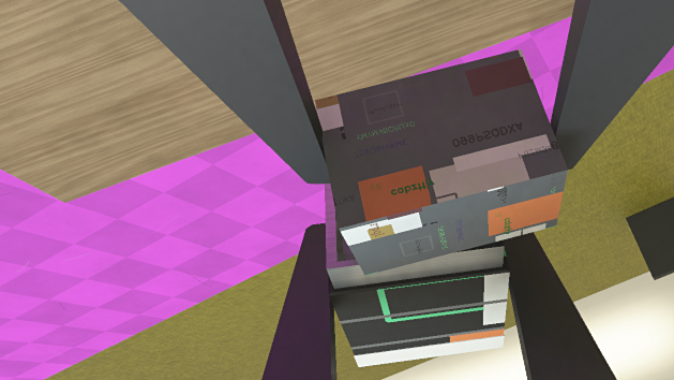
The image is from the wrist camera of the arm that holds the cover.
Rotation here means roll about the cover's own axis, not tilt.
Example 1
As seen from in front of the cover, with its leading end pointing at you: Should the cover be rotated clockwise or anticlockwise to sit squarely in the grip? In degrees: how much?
Anticlockwise, 10.9°
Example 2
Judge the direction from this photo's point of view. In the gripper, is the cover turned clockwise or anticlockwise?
Anticlockwise
